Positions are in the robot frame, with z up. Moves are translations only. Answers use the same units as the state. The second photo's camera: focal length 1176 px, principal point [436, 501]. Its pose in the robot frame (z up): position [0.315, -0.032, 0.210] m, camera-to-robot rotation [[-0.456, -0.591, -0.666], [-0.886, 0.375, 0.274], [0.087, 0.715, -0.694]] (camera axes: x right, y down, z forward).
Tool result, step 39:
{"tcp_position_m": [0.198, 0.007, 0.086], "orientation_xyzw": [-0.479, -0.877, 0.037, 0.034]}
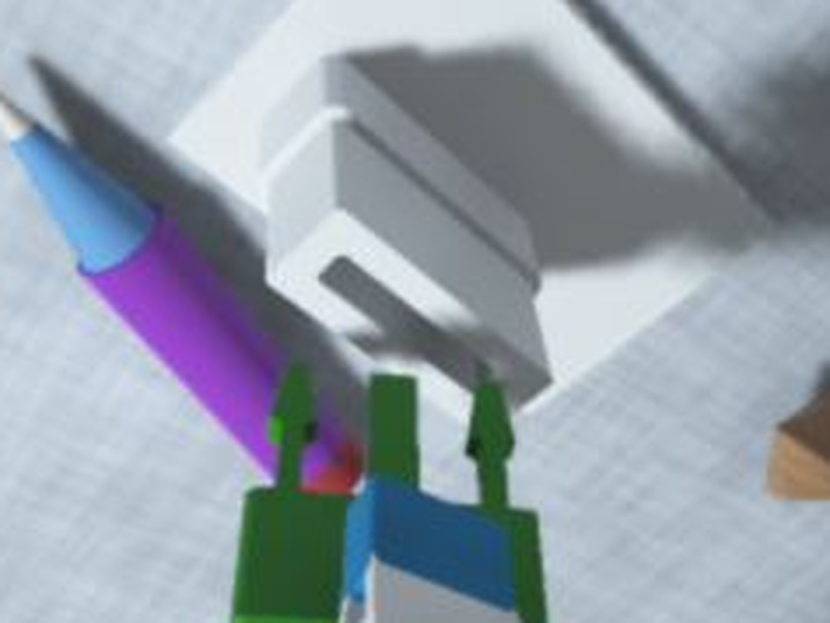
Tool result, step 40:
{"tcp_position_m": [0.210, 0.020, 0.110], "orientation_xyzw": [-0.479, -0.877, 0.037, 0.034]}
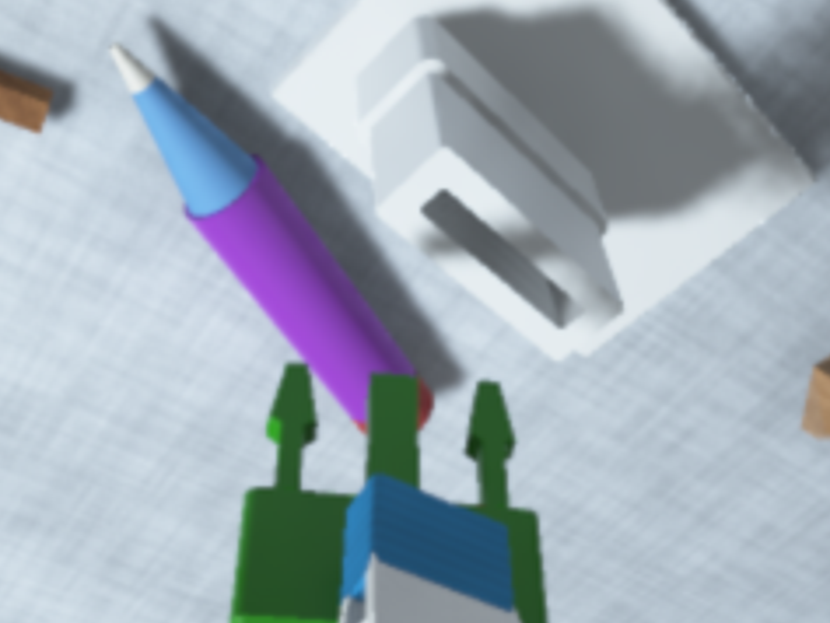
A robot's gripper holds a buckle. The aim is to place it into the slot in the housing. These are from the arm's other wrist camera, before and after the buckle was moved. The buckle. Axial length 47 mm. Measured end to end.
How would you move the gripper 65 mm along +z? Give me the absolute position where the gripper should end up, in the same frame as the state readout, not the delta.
[0.210, 0.020, 0.175]

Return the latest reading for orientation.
[-0.479, -0.877, 0.037, 0.034]

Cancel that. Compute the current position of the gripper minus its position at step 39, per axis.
[0.012, 0.013, 0.024]
